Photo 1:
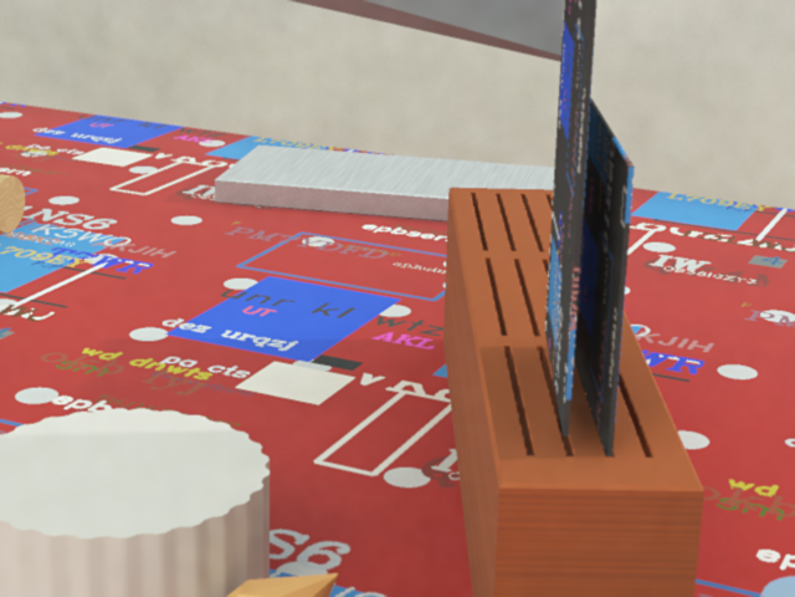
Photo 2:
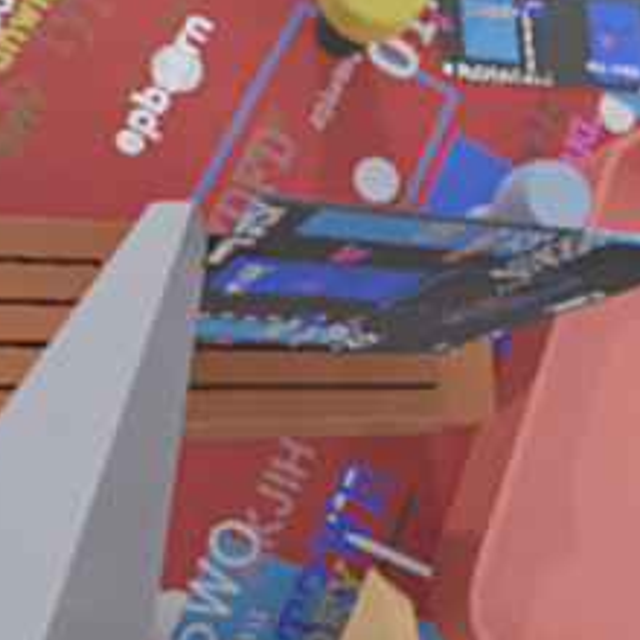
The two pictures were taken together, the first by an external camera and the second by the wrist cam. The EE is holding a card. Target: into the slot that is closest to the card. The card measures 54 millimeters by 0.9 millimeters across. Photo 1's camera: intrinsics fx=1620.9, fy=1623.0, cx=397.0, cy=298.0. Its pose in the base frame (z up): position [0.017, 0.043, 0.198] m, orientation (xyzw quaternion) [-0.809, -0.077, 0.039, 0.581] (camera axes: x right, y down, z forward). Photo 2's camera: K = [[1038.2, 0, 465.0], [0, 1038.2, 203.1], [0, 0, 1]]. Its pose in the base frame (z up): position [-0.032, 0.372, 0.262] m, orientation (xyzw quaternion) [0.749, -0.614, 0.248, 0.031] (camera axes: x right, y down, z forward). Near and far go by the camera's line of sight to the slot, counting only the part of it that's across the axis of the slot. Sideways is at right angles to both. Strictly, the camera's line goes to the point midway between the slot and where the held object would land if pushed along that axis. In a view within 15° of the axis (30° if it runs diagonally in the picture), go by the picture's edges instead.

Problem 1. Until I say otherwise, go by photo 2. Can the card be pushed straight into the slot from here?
Not yet. Turn the card 2° counterclockwise, as seen from its back end. Then guide it straight in.
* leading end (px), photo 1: [555, 379]
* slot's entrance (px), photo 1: [554, 396]
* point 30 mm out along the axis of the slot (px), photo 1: [563, 243]
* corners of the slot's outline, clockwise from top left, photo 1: [537, 347], [543, 347], [573, 453], [566, 453]
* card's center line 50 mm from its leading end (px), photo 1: [571, 118]
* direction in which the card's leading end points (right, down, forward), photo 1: [-0.03, 0.95, 0.32]
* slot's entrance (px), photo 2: [293, 347]
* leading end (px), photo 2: [297, 344]
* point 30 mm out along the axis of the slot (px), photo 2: [345, 320]
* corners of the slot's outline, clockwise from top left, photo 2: [139, 341], [430, 345], [430, 352], [139, 349]
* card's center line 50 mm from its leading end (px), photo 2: [399, 291]
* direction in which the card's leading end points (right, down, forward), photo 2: [-0.41, 0.26, 0.88]
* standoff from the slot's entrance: 0.0033 m
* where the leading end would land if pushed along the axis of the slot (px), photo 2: [292, 346]
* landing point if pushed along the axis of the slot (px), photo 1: [554, 396]
